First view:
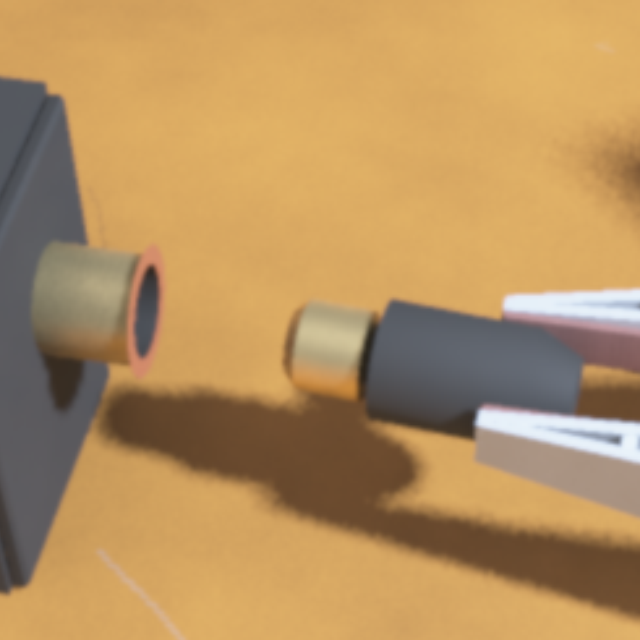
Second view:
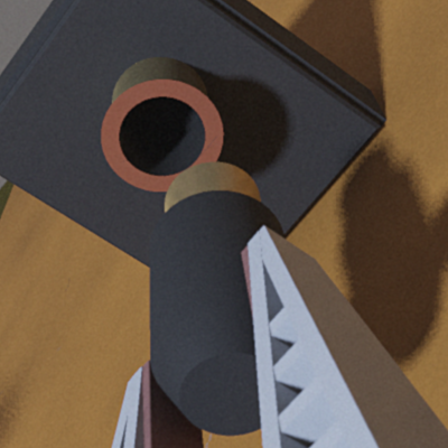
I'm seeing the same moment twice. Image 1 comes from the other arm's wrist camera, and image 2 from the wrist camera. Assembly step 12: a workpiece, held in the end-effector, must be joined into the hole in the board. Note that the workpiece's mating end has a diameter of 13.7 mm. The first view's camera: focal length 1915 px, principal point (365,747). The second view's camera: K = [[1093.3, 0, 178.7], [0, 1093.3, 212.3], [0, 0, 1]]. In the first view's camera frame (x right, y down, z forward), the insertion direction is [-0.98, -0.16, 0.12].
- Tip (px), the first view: (291,341)
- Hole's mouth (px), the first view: (146,311)
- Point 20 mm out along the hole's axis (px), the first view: (277,330)
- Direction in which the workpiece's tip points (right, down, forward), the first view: [-0.97, -0.22, 0.13]
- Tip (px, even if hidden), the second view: (211,197)
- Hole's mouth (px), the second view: (162,136)
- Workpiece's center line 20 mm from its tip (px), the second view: (220,274)
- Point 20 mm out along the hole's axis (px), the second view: (165,192)
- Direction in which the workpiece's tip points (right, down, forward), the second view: [-0.03, -0.51, 0.86]
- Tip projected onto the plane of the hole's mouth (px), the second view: (203,138)
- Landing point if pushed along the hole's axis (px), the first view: (156,322)

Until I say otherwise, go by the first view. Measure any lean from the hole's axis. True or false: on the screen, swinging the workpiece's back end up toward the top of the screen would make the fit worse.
False

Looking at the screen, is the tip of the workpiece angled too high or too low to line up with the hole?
Too high

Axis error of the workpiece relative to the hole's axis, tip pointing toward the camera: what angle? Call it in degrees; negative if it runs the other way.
-1.1

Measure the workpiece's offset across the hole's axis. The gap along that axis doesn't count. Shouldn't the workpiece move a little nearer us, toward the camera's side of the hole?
Yes

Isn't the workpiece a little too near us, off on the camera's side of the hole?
No
